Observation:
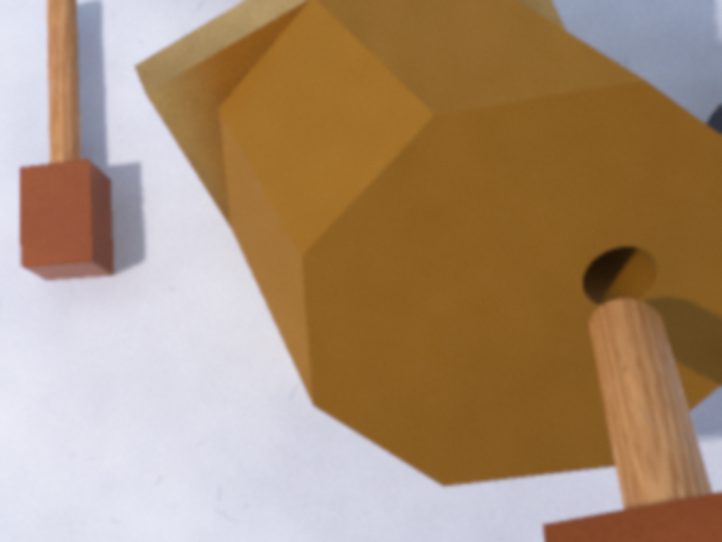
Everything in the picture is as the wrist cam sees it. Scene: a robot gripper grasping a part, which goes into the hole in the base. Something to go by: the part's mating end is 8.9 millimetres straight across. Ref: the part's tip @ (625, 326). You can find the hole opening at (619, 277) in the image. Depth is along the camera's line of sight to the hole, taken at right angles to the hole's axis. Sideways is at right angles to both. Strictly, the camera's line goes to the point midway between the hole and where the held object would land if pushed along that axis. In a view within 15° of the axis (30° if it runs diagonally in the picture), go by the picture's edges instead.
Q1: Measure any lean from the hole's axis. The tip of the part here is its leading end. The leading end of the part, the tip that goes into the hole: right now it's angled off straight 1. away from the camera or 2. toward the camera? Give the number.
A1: 1

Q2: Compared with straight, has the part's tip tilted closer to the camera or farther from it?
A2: Farther from the camera.

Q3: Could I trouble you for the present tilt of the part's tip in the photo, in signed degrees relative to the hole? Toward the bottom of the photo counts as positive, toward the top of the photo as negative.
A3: -14°

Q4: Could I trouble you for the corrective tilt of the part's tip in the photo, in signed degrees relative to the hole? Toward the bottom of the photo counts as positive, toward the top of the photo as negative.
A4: +14°

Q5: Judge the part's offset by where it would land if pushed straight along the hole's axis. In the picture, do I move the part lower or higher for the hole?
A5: Move it higher in the picture.
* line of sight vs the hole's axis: 40°
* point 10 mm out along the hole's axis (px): (656, 312)
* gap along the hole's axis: 7.8 mm
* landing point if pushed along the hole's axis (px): (598, 298)
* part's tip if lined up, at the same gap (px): (648, 304)
